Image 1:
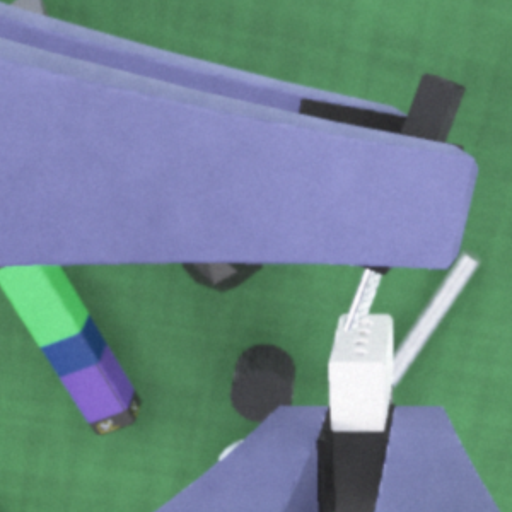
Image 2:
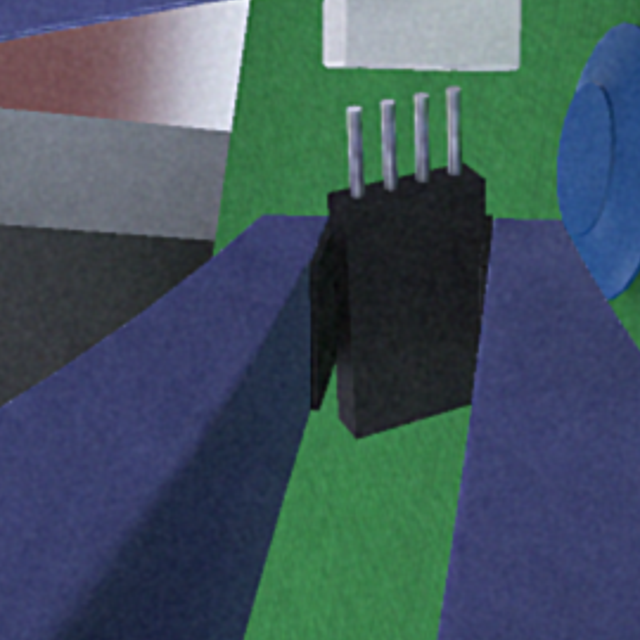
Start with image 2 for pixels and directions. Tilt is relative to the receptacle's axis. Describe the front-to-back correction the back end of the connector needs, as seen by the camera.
Leaning toward the camera
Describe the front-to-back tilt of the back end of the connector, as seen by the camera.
Leaning away from the camera
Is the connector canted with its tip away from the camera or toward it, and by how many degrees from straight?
Tip toward the camera, 22°
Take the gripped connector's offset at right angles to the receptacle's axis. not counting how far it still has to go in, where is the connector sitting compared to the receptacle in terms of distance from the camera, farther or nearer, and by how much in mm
nearer, 1.4 mm
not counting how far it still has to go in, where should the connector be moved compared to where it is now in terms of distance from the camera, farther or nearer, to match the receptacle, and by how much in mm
farther, 1.4 mm
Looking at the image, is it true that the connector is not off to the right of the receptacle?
Yes
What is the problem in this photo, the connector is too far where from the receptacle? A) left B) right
A
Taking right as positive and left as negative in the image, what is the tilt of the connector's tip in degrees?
-2°
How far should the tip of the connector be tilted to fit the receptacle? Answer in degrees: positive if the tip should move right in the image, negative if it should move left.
+2°
